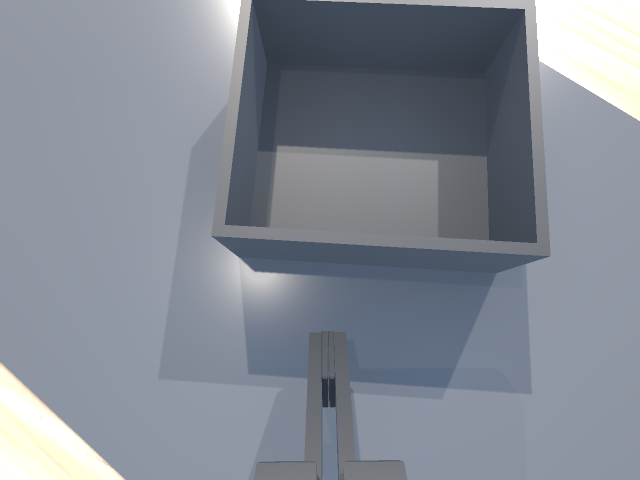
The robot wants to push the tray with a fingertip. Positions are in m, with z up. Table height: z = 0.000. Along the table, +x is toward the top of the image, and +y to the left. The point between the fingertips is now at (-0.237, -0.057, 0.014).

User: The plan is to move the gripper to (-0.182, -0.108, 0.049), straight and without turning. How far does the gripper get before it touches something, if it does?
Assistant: About 0.040 m

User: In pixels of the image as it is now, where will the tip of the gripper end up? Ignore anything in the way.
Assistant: (491, 170)
